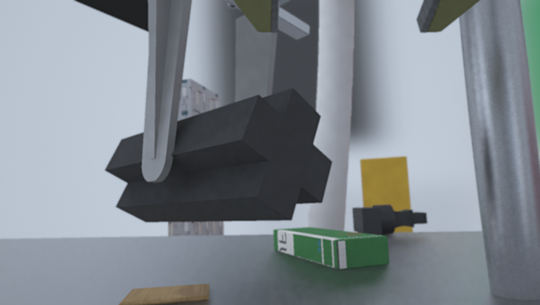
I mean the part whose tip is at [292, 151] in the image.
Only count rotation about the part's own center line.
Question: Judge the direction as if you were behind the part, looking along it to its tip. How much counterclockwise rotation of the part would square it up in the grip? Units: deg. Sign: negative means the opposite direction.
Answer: -21.1
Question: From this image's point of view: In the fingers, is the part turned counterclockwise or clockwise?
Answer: Clockwise
